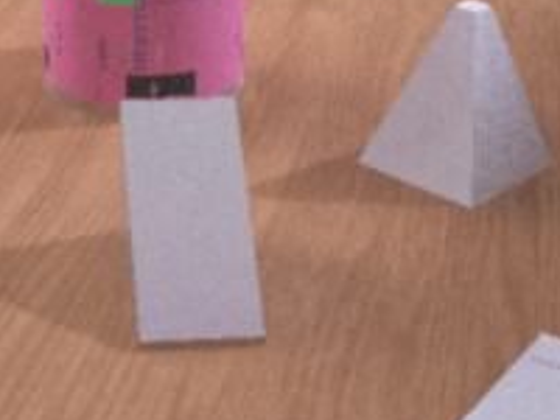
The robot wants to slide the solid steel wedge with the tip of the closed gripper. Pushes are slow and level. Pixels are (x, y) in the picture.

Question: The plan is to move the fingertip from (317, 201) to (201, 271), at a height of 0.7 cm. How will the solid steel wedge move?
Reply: It slides, and turns clockwise by about 25° (seen from above).
